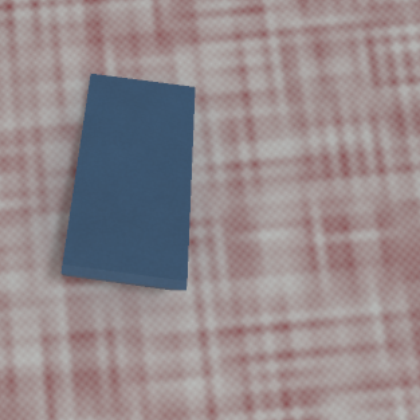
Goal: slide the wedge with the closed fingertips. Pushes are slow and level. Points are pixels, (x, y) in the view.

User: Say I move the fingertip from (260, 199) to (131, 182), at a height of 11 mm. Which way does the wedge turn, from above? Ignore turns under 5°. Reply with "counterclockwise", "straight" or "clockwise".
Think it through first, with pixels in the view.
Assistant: In the view, it goes mostly left.
The center of mass is at (128, 203).
The push's line passes above the center of mass.
Pushing left, above the center of mass, turns it counterclockwise.
Answer: counterclockwise
